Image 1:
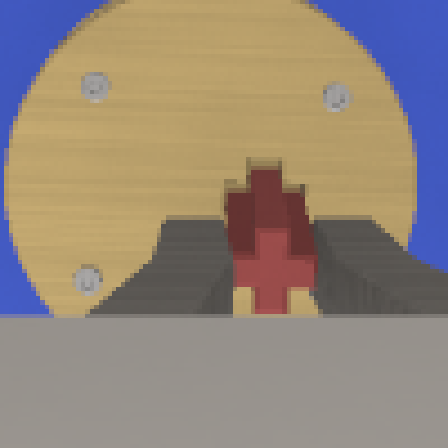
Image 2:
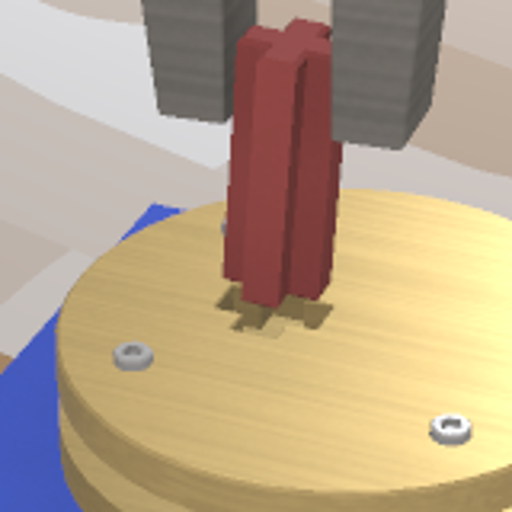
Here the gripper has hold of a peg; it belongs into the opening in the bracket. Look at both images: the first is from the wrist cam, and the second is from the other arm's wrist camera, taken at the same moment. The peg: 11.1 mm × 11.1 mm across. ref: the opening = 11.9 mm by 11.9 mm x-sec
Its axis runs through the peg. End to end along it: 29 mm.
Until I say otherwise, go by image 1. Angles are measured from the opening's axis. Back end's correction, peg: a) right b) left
a
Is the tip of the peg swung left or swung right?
It's swung right.
